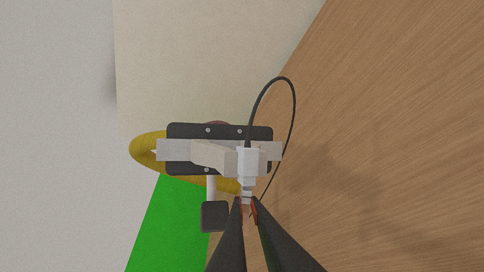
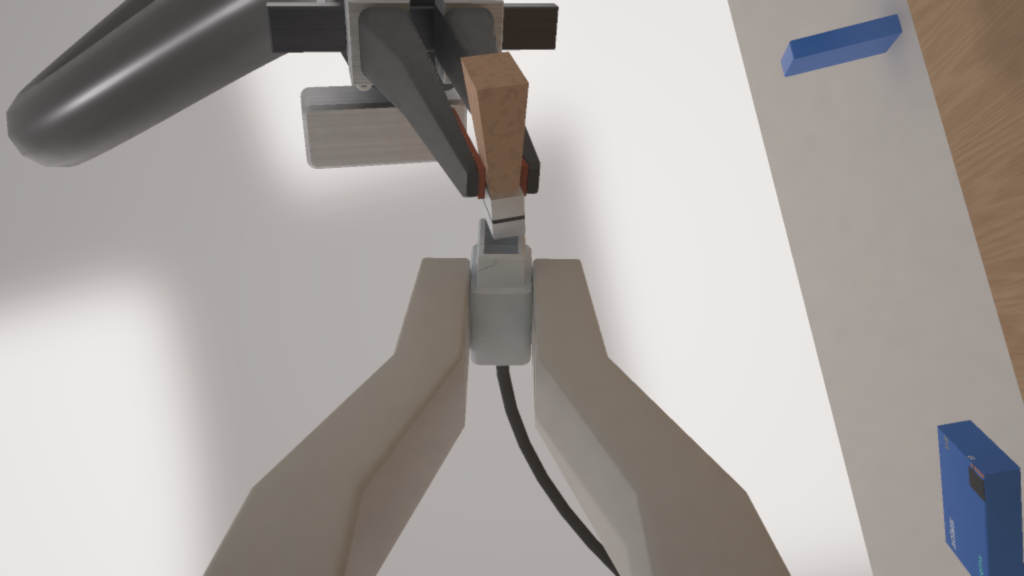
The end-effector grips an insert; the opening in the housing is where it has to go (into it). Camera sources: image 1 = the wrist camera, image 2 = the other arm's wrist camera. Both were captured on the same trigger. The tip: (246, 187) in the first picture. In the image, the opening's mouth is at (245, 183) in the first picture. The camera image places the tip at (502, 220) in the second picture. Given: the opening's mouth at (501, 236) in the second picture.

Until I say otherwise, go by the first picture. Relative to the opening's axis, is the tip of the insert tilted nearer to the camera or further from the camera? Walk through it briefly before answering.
Tip at (246, 187)
20 mm back along its center line: (243, 217)
If it were straight, that would be at (245, 218)
The difference has a component of 0.7 px further from the camera
At about 0.66 px/mm, that's 0.7 / 0.66 = 1.1 mm
Its tail end leans asin(1.1 / 20) = 3° that way, so its tip points nearer to the camera
Answer: nearer
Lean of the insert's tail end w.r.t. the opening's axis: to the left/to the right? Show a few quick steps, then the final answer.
Tip at (246, 187)
20 mm back along its center line: (243, 217)
If it were straight, that would be at (245, 218)
The difference has a component of 2.3 px to the left
At about 1.52 px/mm, that's 2.3 / 1.52 = 1.5 mm
Its tail end leans asin(1.5 / 20) = 4° that way, so its tip points to the right
Answer: left
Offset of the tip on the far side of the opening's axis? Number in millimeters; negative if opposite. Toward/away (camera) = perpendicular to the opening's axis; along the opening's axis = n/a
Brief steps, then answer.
The first picture: tip at (246, 187), opening at (245, 183)
The second picture: tip at (502, 220), opening at (501, 236)
Let g be the gap along the axis, d the offset away from the first picture's camera, and s the offset to the right in the first picture
s ≈ 0.6 mm
In the first picture it looks 2.7 mm out along the axis: 0.97 g - 0.26 d = 2.7
In the second picture it looks 0.1 mm across the axis (right is positive): 0.3 d + 0.95 s = 0.1
Solving: g = 2.4 mm, d = -1.6 mm
Answer: -1.6
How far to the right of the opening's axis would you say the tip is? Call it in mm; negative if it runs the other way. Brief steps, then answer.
Tip at (246, 187), opening at (245, 183)
Gap along the axis ≈ 2.4 mm
Pushed straight in, it lands at (246, 184)
Its miss has a component of 0.9 px to the right
Scale that way ≈ 1.52 px/mm
Offset = 0.9 / 1.52 = 0.6 mm
Answer: 0.6
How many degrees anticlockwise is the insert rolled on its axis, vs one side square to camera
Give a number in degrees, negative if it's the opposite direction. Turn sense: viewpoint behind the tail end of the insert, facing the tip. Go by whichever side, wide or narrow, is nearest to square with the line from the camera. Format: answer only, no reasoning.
-6
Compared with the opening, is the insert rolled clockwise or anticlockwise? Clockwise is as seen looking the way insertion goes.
anticlockwise
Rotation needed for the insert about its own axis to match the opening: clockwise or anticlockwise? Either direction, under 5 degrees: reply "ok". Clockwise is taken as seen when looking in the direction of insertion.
clockwise
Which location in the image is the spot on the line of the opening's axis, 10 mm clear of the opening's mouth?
(245, 198)
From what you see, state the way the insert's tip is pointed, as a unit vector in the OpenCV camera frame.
[0.11, -0.99, -0.08]
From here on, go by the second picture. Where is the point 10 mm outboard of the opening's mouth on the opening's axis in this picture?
(501, 187)
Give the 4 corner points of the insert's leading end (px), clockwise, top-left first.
(481, 207), (510, 203), (524, 234), (494, 239)
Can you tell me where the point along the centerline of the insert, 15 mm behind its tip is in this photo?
(498, 147)
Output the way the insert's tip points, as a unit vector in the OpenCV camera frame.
[0.04, 0.78, 0.63]
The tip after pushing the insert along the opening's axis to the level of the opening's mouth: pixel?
(502, 232)
